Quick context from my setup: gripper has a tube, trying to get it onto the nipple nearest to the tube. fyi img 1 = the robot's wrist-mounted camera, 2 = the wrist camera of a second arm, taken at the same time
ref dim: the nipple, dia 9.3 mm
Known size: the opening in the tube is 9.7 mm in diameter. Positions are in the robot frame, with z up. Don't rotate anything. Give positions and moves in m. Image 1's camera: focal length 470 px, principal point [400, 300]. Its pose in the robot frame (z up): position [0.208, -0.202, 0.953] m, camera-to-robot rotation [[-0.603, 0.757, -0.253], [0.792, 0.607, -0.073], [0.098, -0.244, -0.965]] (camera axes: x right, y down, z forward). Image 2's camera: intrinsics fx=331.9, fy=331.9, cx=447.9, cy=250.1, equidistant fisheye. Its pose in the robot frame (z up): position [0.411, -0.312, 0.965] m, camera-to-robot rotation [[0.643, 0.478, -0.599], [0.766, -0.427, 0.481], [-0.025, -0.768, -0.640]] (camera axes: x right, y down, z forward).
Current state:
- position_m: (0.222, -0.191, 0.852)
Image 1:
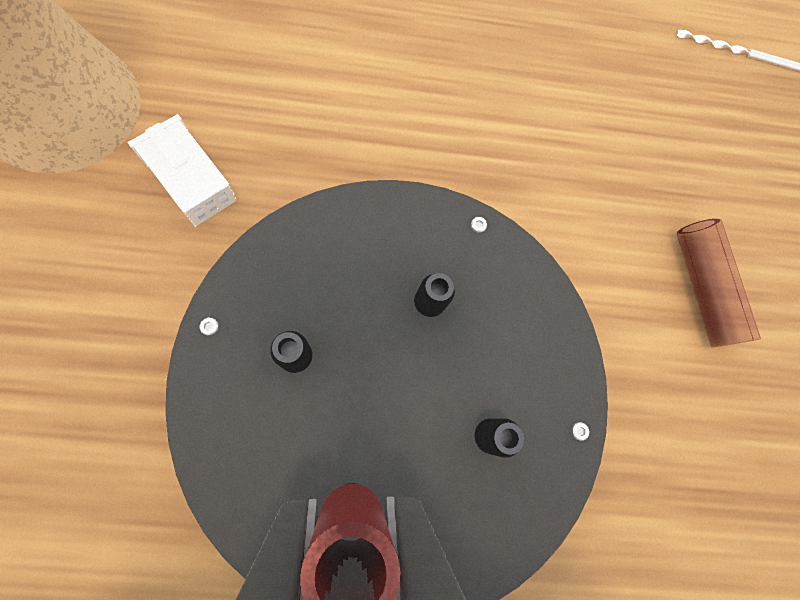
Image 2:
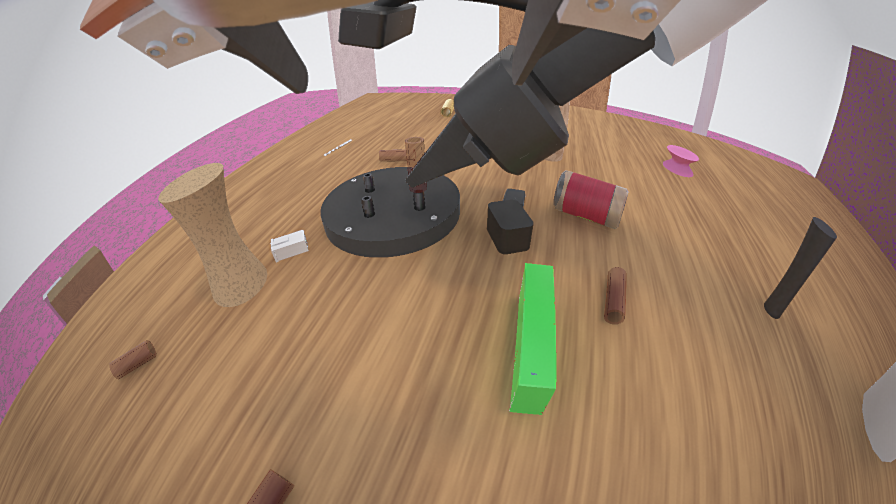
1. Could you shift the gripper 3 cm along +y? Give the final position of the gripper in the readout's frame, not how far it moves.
(0.222, -0.161, 0.852)
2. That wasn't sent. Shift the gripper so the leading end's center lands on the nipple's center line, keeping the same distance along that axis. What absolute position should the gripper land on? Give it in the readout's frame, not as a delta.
(0.222, -0.191, 0.852)
